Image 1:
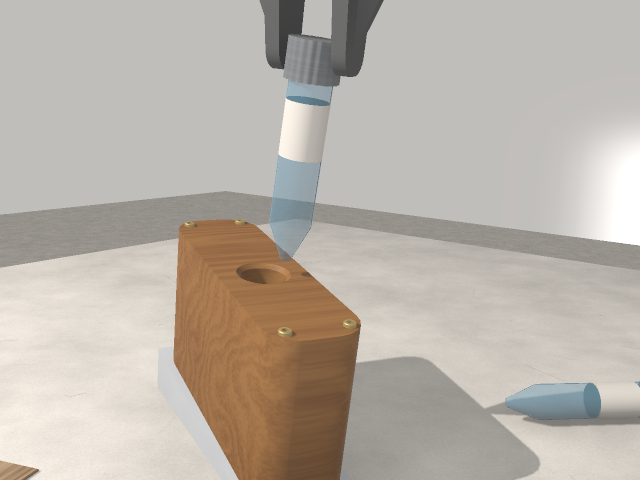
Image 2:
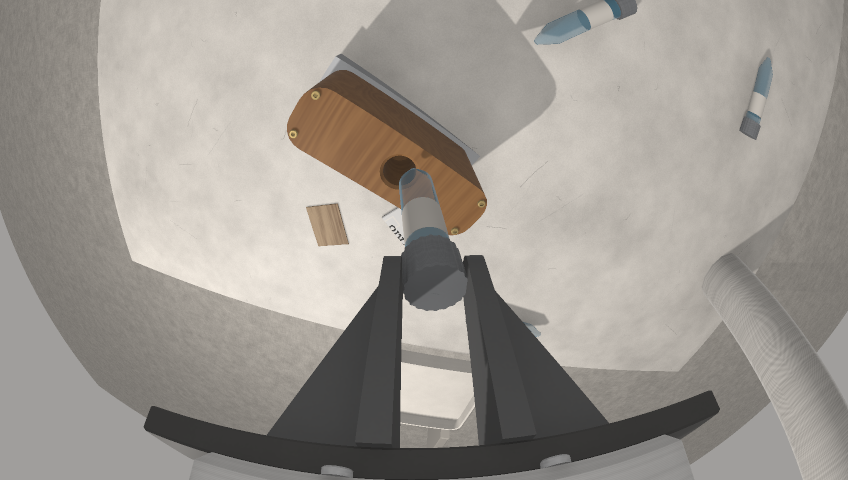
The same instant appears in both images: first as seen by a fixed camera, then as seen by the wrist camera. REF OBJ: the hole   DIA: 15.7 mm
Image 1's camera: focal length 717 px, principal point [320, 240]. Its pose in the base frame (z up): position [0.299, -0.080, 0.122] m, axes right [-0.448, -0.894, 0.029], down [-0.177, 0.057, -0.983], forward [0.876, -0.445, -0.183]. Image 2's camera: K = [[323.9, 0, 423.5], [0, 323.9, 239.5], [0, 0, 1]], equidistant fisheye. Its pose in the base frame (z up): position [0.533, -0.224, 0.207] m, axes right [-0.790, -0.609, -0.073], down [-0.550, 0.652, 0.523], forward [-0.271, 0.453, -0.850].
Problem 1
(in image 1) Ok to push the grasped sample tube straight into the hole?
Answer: Not yet. Tilt the grasped sample tube's back end 3° left, pivoting on its tip. Shift the grasped sample tube 7 mm left. Then slide it straight in.

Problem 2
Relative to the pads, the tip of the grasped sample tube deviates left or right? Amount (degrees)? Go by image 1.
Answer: Left, 5°
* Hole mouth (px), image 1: [263, 273]
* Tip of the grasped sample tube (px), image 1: [285, 258]
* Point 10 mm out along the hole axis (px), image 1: [265, 245]
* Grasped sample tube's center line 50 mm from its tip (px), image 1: [306, 112]
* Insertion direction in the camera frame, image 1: [-0.10, 0.94, 0.33]
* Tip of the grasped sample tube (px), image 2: [413, 171]
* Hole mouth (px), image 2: [399, 172]
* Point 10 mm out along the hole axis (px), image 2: [399, 182]
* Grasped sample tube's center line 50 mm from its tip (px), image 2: [426, 238]
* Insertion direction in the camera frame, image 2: [-0.06, -0.61, 0.79]
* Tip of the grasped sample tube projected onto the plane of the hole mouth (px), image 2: [412, 166]
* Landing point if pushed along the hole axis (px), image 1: [283, 275]
